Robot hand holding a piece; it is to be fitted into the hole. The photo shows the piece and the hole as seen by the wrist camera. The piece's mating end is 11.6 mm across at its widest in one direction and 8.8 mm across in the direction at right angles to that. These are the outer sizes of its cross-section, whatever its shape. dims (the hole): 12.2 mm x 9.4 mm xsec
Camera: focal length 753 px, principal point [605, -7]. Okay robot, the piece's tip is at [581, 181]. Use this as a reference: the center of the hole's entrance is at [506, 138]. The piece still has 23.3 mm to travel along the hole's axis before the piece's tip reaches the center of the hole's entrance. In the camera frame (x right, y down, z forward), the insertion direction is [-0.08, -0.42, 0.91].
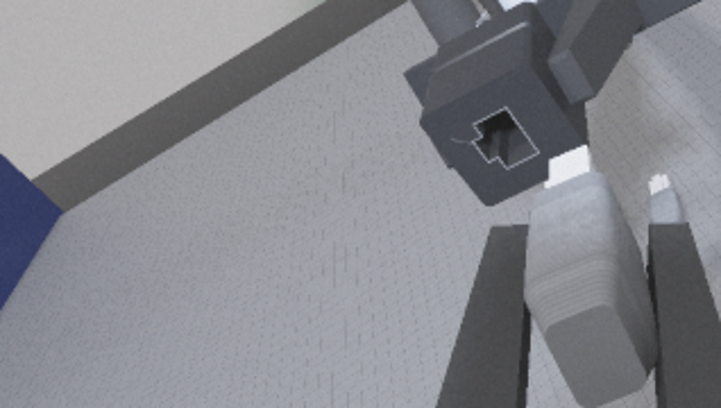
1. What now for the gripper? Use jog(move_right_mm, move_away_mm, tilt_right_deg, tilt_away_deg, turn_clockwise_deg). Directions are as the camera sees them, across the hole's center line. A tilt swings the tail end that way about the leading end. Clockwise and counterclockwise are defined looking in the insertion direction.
jog(-13.5, 7.8, 1, 11, -7)
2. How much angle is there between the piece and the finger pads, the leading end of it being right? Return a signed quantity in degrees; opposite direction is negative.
-3
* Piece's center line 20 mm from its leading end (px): [587, 248]
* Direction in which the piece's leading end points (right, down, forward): [-0.07, -0.23, 0.97]
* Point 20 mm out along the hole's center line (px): [502, 207]
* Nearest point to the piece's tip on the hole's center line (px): [501, 220]
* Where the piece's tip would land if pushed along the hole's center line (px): [575, 103]
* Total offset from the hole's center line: 15.6 mm
